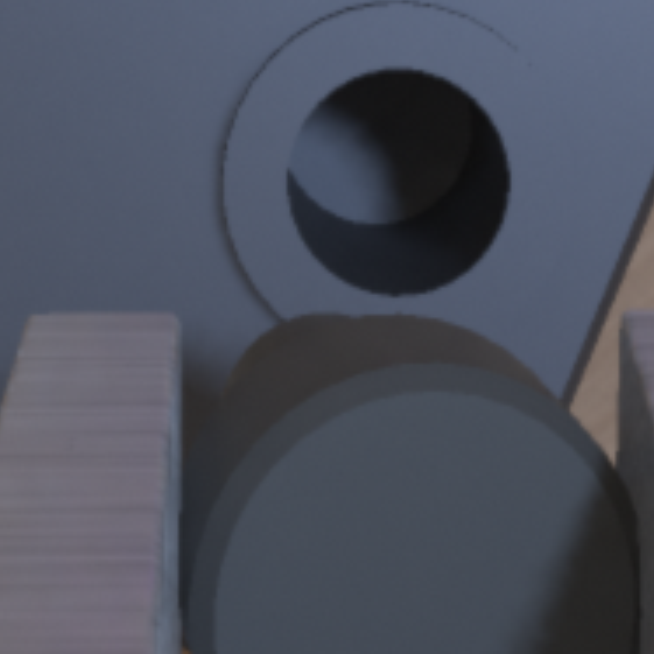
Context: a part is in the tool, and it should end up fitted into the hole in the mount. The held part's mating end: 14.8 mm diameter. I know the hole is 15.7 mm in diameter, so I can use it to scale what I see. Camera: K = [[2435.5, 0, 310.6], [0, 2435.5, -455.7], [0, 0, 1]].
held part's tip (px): [322, 418]
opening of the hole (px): [398, 181]
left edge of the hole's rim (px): [287, 182]
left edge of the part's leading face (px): [218, 422]
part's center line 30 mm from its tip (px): [424, 606]
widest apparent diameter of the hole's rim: 228 px
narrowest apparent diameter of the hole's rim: 221 px
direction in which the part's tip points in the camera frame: [-0.15, 0.08, 0.99]
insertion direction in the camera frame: [-0.03, 0.11, 0.99]
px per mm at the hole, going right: 14.2
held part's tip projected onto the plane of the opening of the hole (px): [306, 299]
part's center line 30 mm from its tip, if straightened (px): [343, 590]

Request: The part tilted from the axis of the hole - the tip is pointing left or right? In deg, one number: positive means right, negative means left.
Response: -6.8

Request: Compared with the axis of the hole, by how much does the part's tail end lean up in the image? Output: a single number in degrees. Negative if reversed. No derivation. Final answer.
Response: -1.5

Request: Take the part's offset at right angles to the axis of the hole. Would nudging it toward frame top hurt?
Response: No

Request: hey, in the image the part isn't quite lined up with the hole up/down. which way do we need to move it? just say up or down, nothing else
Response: up
